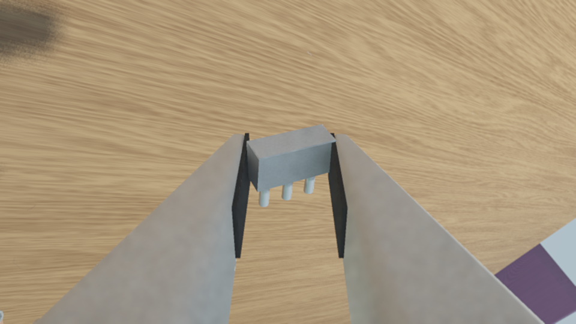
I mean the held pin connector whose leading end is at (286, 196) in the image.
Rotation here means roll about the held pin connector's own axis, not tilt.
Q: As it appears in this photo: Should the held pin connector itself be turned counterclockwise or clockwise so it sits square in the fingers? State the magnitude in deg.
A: 26° clockwise
